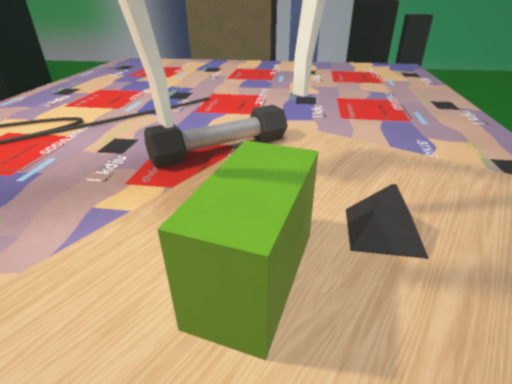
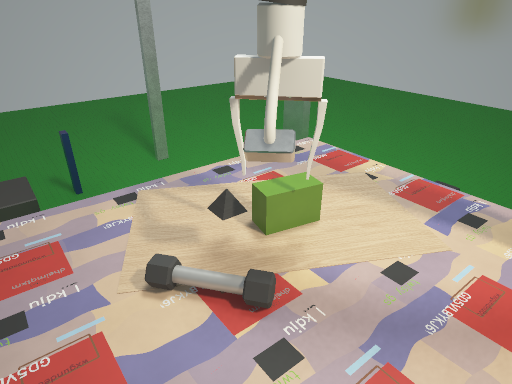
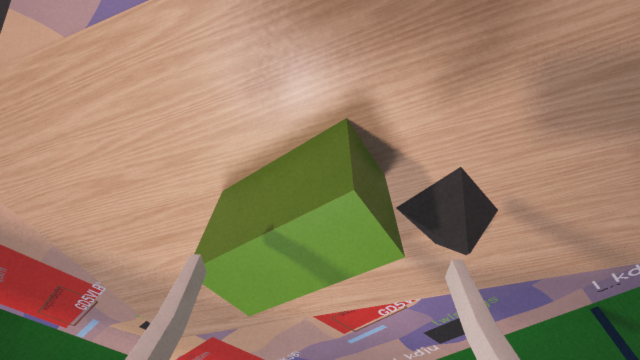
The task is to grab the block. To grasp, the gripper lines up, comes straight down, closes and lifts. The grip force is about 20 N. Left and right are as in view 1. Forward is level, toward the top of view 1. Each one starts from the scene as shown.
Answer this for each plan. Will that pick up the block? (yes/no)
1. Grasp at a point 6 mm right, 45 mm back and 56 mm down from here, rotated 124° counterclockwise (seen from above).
yes
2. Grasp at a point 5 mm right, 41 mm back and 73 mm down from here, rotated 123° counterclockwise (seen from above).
yes
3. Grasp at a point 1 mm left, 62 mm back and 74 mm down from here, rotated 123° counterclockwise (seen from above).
yes
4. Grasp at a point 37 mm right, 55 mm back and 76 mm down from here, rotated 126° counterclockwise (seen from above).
no
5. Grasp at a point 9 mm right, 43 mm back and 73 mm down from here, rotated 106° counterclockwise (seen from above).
yes
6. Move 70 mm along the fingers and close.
no
